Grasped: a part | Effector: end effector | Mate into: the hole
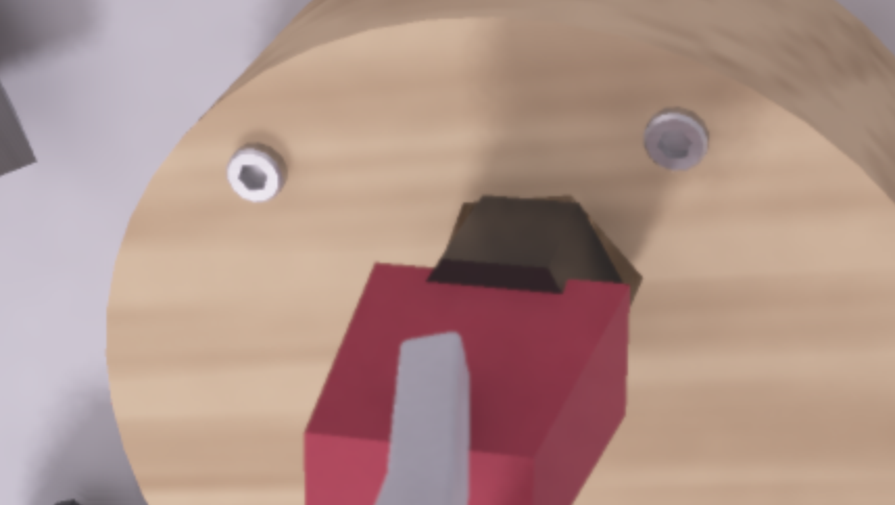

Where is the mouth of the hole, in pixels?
(535, 283)

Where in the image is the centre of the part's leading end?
(531, 275)

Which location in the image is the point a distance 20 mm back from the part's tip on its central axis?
(486, 364)

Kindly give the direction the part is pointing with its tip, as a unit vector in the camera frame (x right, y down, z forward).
[0.18, -0.20, 0.96]

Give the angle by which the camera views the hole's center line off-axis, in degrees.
35°

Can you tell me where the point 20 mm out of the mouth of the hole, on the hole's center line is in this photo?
(485, 408)

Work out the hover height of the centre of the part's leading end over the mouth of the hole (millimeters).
2 mm

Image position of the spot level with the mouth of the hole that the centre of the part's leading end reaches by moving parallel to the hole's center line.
(534, 266)

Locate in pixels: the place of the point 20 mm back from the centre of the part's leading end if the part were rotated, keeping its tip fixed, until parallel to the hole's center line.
(479, 401)

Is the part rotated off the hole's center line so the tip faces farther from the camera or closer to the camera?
farther

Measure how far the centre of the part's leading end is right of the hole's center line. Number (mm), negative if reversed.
-1

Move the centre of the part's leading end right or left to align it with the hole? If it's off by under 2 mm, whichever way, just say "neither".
neither

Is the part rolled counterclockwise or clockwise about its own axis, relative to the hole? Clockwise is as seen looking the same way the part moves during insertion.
clockwise

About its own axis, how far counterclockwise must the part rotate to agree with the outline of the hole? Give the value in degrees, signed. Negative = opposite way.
+10

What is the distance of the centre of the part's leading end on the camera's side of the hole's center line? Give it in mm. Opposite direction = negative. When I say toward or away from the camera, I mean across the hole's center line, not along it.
+2

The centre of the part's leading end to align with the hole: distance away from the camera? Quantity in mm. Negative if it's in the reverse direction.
+2
